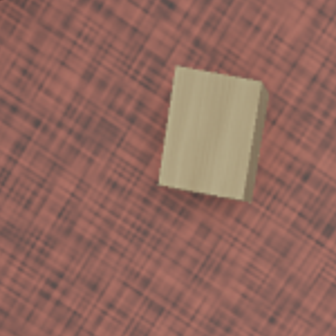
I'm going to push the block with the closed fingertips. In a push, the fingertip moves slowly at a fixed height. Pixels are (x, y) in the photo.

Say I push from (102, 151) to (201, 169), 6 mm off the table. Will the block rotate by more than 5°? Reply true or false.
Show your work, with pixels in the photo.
In the photo, it goes mostly right.
The center of mass is at (215, 138).
The push's line passes below the center of mass.
Pushing right, below the center of mass, turns it counterclockwise.
Answer: true
